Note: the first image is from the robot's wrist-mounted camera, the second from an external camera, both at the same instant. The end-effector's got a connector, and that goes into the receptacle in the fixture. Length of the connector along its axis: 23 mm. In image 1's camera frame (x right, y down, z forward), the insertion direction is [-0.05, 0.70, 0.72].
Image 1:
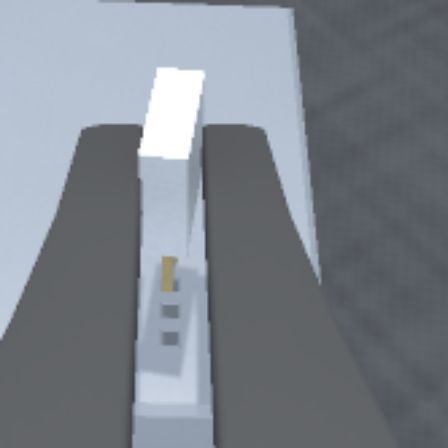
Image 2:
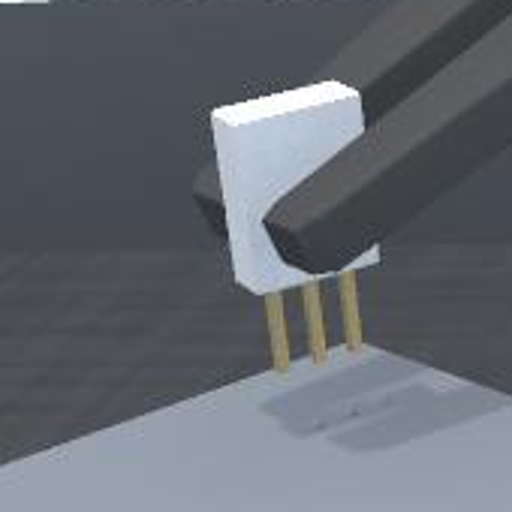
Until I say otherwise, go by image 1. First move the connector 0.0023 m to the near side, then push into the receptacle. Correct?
No. Tilt the connector's tail end 3° right, pivoting on its lower end. Roll it 8° counterclockwise, as seen from its tail end. Then make that move, and guide it straight in.
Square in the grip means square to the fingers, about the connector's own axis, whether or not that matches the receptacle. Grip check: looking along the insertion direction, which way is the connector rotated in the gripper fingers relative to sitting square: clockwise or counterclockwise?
Clockwise
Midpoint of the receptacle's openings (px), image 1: (170, 310)
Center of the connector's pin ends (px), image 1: (172, 261)
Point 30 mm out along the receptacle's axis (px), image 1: (186, 115)
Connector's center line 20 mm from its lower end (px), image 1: (172, 129)
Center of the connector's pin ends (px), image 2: (319, 360)
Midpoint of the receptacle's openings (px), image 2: (349, 413)
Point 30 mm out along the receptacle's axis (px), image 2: (297, 69)
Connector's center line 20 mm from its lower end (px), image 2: (289, 132)
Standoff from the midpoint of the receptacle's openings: 0.0056 m
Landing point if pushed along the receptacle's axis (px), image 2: (328, 421)
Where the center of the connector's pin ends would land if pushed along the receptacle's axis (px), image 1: (170, 292)
